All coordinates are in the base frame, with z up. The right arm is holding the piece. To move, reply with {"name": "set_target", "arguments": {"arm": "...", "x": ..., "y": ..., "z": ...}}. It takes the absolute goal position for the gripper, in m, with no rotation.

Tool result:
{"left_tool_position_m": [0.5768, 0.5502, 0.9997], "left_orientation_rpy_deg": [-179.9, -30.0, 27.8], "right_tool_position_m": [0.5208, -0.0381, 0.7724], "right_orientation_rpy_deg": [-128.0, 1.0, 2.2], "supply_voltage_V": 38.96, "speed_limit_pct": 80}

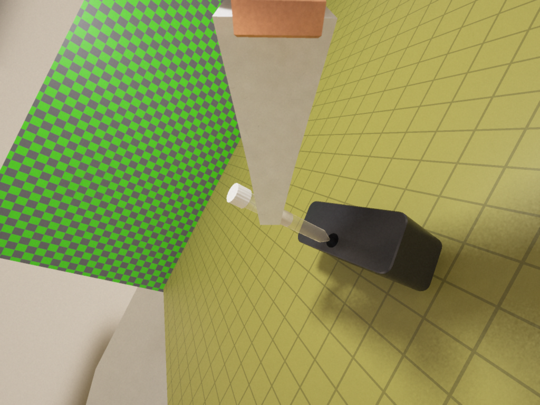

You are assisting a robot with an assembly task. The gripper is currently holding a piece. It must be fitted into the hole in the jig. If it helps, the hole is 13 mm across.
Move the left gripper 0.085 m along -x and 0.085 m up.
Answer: {"name": "set_target", "arguments": {"arm": "left", "x": 0.4918, "y": 0.5502, "z": 1.0847}}
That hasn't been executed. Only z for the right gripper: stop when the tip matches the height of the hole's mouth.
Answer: {"name": "set_target", "arguments": {"arm": "right", "x": 0.5208, "y": -0.0381, "z": 0.7692}}
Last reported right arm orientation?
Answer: [-128.0, 1.0, 2.2]
